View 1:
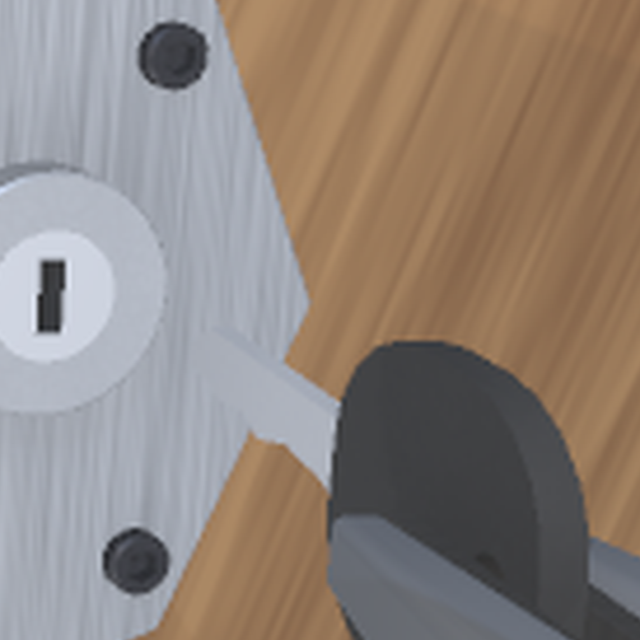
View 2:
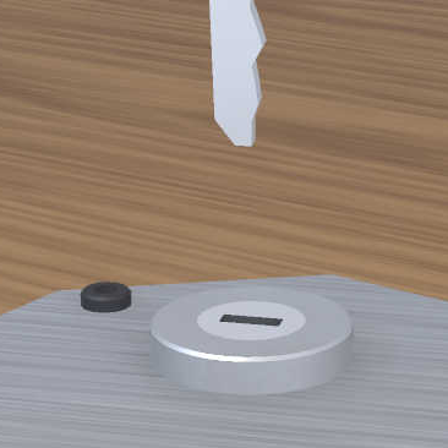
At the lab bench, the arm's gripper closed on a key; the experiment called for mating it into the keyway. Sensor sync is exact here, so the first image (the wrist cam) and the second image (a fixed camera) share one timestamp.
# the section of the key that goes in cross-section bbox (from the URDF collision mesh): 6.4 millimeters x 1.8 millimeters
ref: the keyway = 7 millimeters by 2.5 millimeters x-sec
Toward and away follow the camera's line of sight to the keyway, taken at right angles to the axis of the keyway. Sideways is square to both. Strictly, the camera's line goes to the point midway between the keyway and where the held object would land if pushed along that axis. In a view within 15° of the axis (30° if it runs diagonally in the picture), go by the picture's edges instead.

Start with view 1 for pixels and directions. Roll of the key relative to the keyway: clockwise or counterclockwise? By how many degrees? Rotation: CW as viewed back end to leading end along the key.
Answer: 0°
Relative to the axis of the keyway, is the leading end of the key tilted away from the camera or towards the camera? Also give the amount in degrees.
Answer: 7° away
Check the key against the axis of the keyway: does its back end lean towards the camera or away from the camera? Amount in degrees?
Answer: 7° towards
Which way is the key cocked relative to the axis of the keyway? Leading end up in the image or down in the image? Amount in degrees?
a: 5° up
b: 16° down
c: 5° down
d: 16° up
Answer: a
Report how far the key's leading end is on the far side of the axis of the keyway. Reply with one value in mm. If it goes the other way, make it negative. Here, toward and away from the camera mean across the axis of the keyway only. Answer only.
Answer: 1.4
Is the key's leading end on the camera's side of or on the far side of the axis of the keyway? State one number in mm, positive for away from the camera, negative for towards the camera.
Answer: 1.4
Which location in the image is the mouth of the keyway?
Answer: (50, 296)
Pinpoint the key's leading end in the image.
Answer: (202, 353)
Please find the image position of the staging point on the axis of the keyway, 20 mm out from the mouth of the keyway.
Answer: (173, 366)
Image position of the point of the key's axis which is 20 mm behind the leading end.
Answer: (323, 445)
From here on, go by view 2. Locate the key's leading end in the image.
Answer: (245, 142)
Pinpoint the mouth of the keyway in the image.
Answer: (251, 320)
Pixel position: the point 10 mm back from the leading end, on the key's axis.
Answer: (242, 59)
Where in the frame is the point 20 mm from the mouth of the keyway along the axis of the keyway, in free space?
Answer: (249, 152)
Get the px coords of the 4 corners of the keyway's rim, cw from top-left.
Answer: (224, 314), (283, 319), (278, 326), (218, 321)
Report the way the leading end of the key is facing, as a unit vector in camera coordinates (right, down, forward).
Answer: [0.05, 0.88, 0.48]
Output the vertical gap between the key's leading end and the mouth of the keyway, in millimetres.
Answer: 20.4
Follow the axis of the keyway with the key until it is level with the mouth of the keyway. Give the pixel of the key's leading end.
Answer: (246, 313)
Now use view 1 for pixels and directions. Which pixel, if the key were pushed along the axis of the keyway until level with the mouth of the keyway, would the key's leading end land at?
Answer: (74, 284)
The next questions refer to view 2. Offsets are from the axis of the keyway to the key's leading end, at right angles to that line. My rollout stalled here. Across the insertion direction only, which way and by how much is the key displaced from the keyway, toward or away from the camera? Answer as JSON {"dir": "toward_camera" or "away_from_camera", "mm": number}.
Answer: {"dir": "away_from_camera", "mm": 2.4}
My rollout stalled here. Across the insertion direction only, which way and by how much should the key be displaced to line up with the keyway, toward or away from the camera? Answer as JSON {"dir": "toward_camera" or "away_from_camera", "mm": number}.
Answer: {"dir": "toward_camera", "mm": 2.4}
